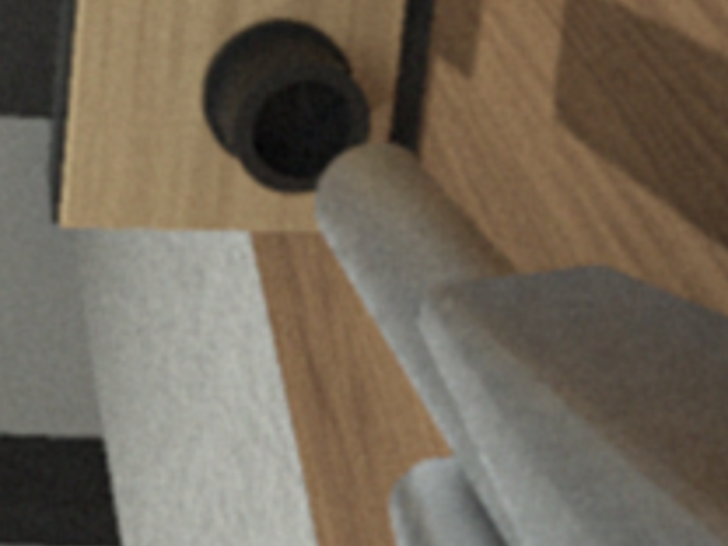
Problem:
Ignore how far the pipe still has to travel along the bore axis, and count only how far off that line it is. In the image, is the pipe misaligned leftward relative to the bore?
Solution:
No
